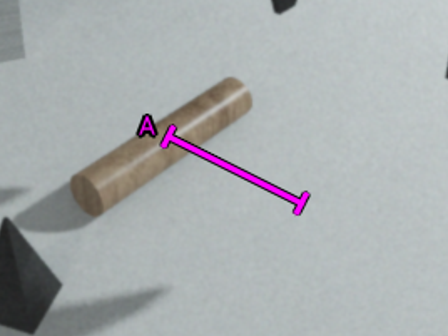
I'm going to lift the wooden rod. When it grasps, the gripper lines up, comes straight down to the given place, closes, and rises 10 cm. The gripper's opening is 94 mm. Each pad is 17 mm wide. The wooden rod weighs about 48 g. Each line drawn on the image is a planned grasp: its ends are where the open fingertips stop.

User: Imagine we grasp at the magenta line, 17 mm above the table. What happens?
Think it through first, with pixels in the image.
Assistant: Open fingertips: [168, 136] and [301, 203]
Way in: a finger hits the wooden rod at [171, 121].
Answer: A finger hits the wooden rod on the way in.
